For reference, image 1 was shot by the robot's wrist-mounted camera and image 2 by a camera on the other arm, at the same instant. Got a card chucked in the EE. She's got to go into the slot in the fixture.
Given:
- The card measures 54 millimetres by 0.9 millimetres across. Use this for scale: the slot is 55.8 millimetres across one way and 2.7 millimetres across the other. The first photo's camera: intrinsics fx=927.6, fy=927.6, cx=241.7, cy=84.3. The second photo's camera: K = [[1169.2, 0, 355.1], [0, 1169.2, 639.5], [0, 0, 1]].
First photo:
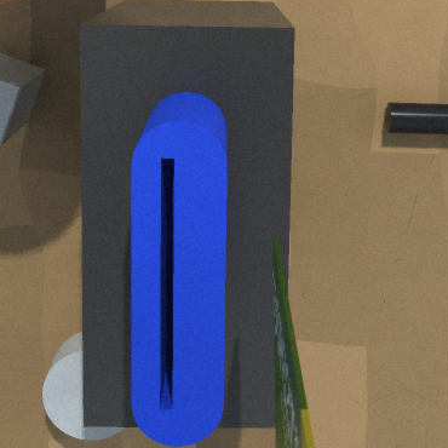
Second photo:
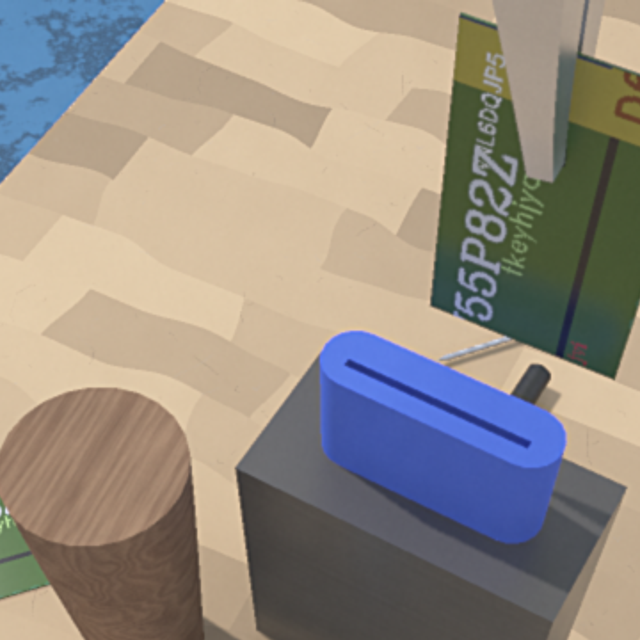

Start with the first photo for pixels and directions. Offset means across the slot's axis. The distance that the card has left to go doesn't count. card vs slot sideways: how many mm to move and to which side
23.1 mm, left
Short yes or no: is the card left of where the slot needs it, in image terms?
No
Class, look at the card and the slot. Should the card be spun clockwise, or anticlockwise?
clockwise
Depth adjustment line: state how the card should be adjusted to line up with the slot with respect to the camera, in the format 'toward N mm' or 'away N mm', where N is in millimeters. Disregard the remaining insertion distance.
toward 12.9 mm
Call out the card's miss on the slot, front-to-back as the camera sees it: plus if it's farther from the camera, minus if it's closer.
+12.9 mm
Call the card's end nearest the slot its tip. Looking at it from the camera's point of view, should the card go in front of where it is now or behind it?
front
